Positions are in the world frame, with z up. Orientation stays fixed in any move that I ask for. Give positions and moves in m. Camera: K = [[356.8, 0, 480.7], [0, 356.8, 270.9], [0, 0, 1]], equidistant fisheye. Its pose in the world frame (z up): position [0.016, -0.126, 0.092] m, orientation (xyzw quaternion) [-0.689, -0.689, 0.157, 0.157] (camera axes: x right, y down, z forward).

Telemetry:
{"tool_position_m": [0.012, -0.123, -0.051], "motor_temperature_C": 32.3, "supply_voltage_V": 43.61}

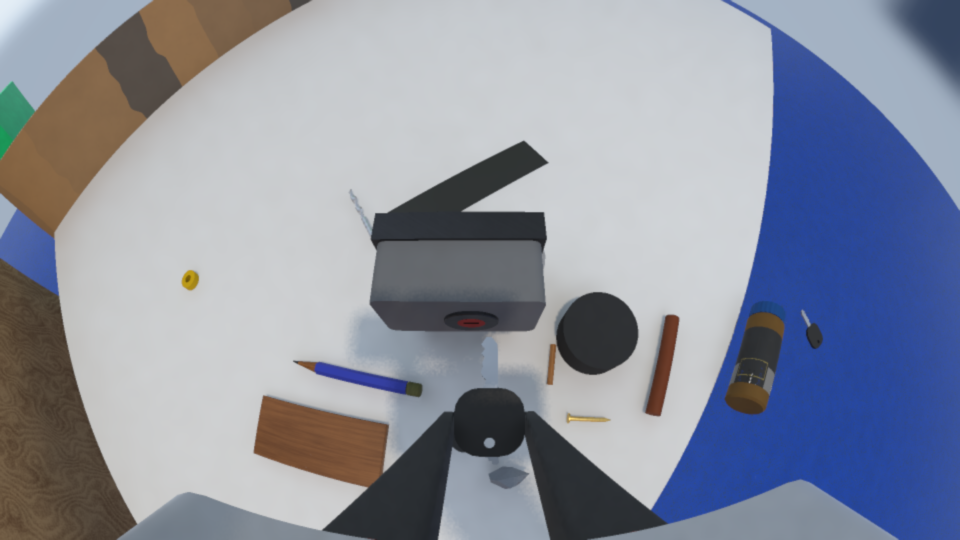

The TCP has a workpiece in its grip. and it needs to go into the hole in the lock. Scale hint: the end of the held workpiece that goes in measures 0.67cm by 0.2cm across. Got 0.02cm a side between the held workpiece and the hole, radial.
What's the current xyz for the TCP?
[0.012, -0.123, -0.051]
